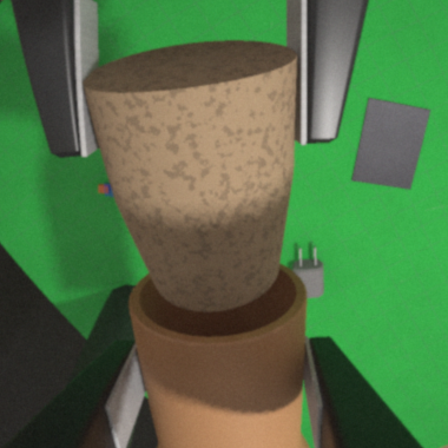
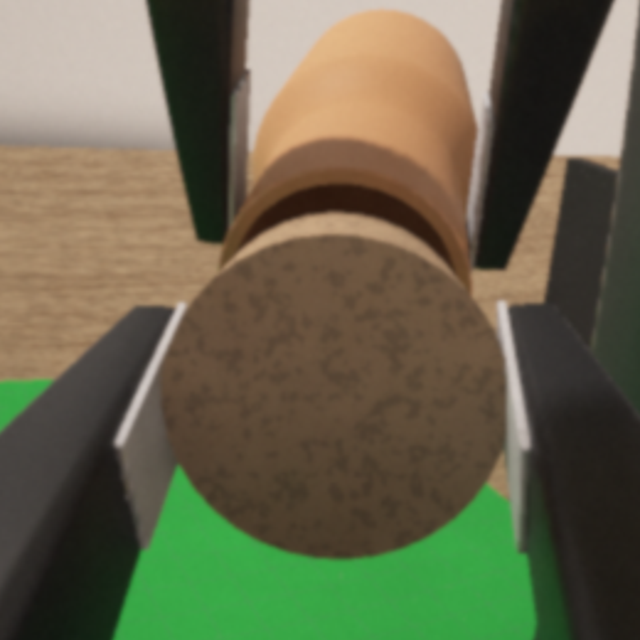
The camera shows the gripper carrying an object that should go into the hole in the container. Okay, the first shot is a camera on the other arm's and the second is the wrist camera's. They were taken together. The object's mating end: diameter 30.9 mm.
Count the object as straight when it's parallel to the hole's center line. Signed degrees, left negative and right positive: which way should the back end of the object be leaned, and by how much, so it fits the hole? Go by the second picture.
-2°
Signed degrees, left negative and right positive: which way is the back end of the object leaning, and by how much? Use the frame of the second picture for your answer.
+2°
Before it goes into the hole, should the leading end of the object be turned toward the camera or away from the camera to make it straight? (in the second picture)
toward
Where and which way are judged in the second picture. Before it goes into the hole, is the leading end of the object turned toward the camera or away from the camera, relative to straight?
away
